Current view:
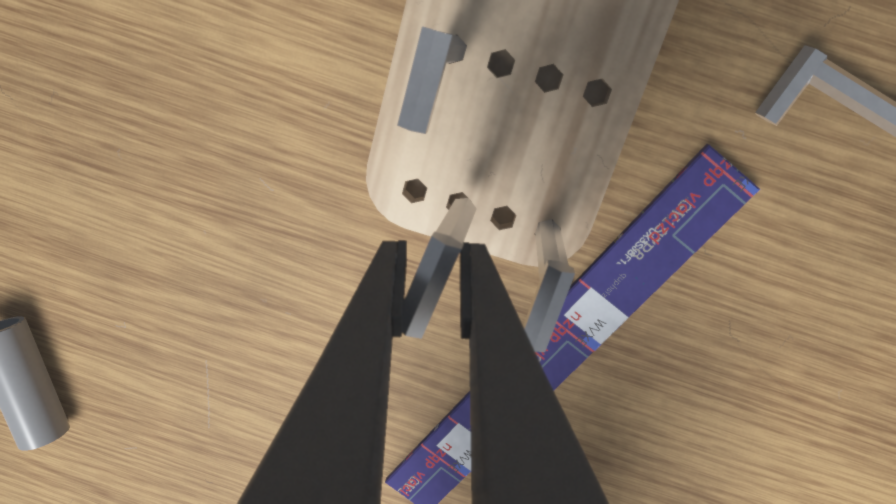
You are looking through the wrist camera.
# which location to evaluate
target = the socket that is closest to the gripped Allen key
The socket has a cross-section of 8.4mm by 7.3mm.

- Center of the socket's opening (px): [458, 204]
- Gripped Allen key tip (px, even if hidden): [463, 209]
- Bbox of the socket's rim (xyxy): [446, 192, 471, 216]
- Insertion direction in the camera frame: [0.11, -0.31, 0.94]
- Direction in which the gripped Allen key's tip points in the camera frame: [0.12, -0.26, 0.96]
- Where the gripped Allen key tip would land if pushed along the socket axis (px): [466, 200]
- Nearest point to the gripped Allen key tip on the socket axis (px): [455, 213]
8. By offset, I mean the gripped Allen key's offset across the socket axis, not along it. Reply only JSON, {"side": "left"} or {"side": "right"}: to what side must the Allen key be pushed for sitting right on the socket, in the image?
{"side": "left"}
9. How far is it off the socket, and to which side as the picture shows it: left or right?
2.4 mm to the right
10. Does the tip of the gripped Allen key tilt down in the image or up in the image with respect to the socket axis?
Down
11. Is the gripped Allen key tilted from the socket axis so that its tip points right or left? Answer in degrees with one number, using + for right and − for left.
1
